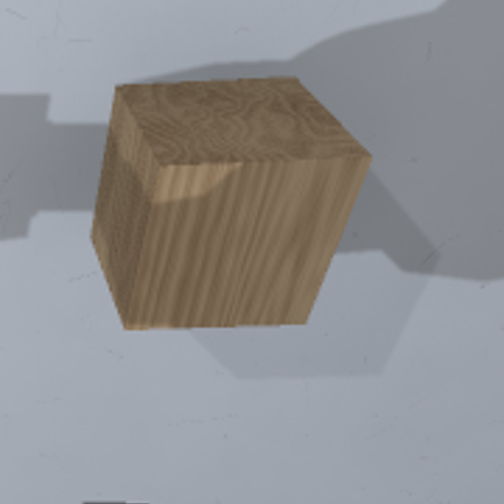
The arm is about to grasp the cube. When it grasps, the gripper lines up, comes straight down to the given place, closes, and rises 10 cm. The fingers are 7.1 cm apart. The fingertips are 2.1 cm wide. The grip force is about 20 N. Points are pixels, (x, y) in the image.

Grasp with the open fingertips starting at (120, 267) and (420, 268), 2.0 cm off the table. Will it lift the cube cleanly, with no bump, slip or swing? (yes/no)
no
